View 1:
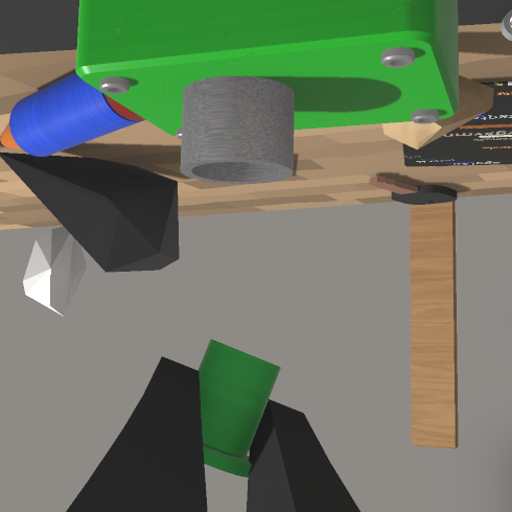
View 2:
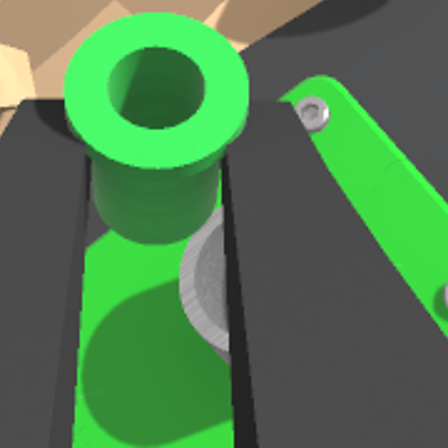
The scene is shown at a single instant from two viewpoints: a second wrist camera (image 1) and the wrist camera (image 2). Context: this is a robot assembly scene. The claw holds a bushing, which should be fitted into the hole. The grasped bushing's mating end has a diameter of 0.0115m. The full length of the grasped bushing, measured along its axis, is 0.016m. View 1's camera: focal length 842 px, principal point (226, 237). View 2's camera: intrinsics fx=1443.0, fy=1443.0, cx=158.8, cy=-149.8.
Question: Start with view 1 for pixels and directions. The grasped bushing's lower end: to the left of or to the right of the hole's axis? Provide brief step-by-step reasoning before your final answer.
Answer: Leading end at (245, 353), hole at (236, 172)
Gap along the axis ≈ 28.4 mm
Pushed straight in, it lands at (249, 169)
Its miss has a component of 13.0 px right
Scale that way ≈ 6.35 px/mm
Offset = 13.0 / 6.35 = 2.0 mm
Answer: right
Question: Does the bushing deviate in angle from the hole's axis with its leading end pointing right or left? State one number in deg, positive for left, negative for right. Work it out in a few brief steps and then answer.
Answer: Leading end at (245, 353)
10 mm back along its center line: (221, 415)
If it were straight, that would be at (244, 420)
The difference has a component of 23.4 px left
At about 6.68 px/mm, that's 23.4 / 6.68 = 3.5 mm
Its rear end leans asin(3.5 / 10) = 20° that way, so its leading end points right
Answer: -20
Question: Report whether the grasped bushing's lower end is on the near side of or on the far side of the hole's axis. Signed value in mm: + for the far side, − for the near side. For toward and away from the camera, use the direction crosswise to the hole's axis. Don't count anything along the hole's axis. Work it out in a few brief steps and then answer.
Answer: View 1: leading end at (245, 353), hole at (236, 172)
View 2: leading end at (155, 188), hole at (257, 271)
Let g be the gap along the axis, d the offset away from view 1's camera, and s the offset to the right in view 1
s ≈ 2.0 mm
In view 1 it looks 27.2 mm out along the axis: 0.98 g + 0.22 d = 27.2
In view 2 it looks 11.4 mm out along the axis: 0.45 g + 0.83 d + 0.31 s = 11.4
Solving: g = 28.3 mm, d = -2.3 mm
Answer: -2.3
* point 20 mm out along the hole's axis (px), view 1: (233, 298)
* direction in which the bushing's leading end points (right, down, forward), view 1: [0.37, -0.92, 0.12]
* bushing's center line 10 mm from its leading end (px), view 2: (156, 128)
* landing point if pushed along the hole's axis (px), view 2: (245, 299)
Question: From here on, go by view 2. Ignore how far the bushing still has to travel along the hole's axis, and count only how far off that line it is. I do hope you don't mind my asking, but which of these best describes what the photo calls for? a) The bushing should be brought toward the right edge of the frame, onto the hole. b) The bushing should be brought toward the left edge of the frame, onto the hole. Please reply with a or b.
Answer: a
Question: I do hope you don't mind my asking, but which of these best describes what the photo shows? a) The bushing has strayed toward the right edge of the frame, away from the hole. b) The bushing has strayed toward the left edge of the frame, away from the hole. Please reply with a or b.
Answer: b
